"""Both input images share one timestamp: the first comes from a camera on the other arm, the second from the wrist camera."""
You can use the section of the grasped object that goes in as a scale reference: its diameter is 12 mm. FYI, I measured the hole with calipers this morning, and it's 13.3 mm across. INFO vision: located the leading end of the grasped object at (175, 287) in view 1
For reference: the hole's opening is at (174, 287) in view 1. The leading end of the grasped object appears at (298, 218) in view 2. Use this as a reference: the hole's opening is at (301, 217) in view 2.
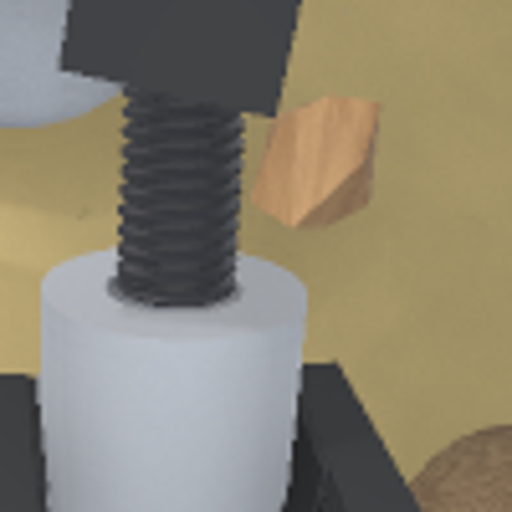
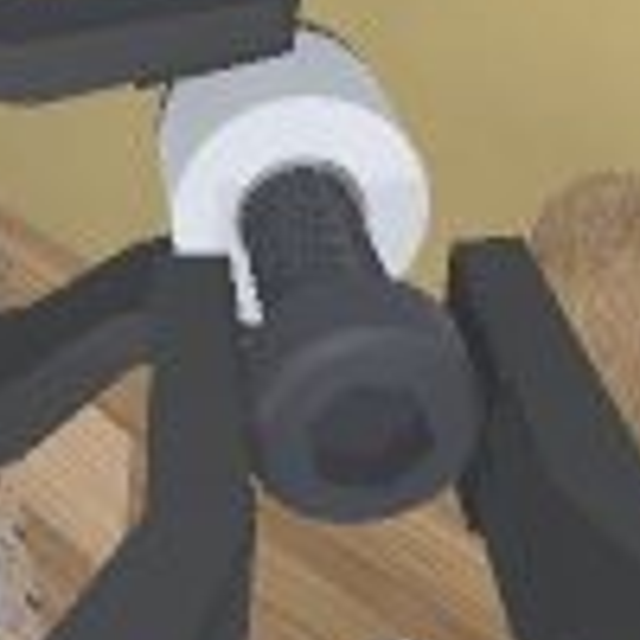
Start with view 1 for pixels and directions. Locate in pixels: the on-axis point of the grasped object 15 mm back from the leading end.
(182, 136)
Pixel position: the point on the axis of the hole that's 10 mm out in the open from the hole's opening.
(179, 188)
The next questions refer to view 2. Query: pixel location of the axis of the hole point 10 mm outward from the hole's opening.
(316, 262)
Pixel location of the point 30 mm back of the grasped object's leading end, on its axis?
(350, 375)
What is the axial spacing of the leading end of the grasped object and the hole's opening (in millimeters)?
0.2 mm
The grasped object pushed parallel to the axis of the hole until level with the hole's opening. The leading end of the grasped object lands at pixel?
(298, 218)
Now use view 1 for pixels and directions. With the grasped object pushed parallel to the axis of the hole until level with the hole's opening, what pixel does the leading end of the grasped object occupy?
(175, 289)
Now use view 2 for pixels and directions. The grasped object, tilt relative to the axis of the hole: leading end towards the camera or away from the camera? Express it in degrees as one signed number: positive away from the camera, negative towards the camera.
0
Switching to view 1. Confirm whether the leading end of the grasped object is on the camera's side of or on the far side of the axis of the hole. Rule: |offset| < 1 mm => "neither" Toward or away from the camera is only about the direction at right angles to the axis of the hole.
neither
